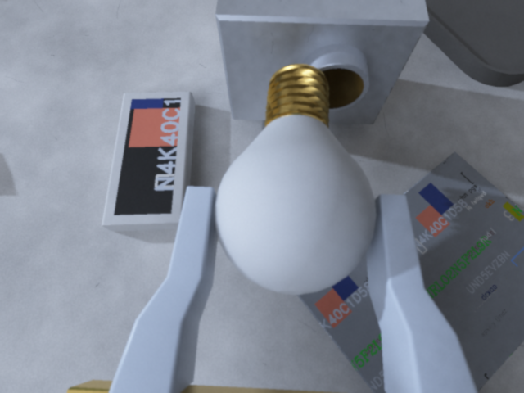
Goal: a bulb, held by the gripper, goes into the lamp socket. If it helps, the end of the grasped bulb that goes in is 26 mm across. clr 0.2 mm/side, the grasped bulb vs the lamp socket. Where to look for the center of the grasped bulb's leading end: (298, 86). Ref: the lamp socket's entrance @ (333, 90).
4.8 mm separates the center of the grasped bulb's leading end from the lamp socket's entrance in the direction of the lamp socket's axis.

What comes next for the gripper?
Tilt the bulb's rear end 2° to the far side, pivoting on its leading end. Move the bulb 0.0153 m right and 0.0100 m to the far side. Then slide it straight in.
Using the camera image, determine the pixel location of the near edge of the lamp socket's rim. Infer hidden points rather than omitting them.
(334, 68)
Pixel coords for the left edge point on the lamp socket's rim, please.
(304, 92)
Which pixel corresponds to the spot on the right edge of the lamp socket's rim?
(363, 87)
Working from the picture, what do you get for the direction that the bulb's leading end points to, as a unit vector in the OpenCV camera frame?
[0.07, -0.91, 0.40]
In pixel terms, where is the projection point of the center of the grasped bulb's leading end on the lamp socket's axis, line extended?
(333, 98)
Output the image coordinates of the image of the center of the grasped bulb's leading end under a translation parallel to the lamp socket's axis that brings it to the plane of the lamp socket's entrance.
(298, 77)
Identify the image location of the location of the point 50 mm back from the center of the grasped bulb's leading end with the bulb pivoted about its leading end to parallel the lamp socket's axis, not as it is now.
(297, 194)
